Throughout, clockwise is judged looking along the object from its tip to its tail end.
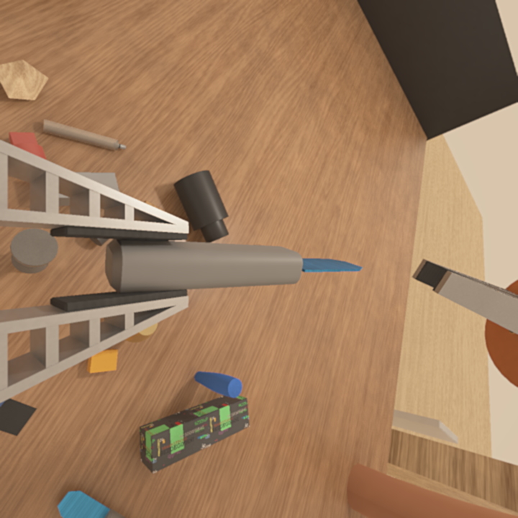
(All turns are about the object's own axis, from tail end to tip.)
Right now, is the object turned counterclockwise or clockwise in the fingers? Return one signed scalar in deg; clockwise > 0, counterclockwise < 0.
-14.4
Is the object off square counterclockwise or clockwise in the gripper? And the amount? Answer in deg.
counterclockwise, 14.4°
